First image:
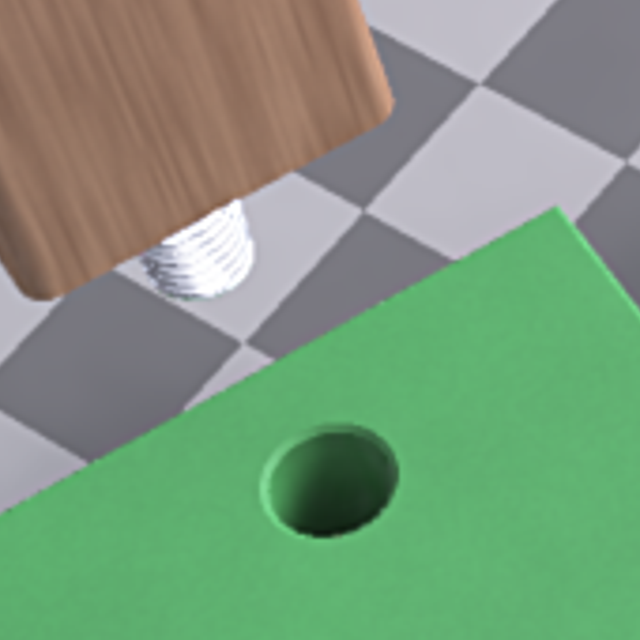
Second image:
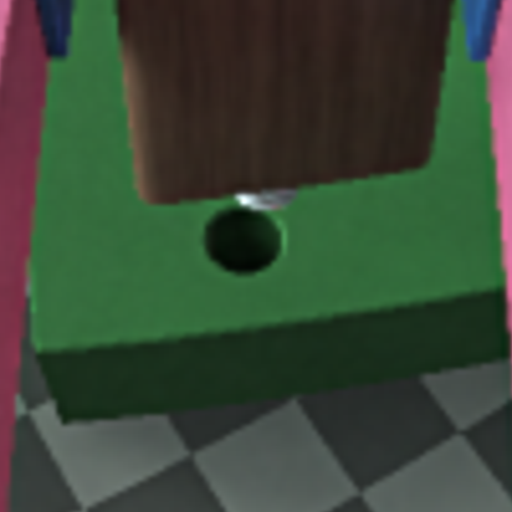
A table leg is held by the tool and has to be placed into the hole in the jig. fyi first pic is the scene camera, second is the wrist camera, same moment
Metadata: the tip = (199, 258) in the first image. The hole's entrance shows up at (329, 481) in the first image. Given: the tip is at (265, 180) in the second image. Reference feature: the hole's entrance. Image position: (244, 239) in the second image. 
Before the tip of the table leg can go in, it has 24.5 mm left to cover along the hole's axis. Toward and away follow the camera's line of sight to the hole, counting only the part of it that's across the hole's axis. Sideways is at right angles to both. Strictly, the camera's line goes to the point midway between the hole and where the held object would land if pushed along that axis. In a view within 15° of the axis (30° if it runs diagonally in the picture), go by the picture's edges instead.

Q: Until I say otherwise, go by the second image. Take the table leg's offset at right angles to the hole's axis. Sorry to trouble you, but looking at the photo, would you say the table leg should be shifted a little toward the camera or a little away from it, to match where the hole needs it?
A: away
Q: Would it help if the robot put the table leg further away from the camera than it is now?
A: Yes
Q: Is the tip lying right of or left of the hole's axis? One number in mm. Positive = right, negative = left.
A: 2.5
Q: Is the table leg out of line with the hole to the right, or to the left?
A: right
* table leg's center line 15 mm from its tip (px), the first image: (149, 134)
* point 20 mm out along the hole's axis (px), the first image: (272, 334)
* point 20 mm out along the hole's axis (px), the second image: (243, 159)
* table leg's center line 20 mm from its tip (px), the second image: (265, 78)
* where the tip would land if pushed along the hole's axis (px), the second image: (265, 276)
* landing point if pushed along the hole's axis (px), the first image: (274, 441)
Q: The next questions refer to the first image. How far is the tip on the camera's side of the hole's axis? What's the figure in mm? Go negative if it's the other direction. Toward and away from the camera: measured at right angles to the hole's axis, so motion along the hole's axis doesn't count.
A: -5.2
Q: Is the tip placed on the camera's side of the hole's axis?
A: no
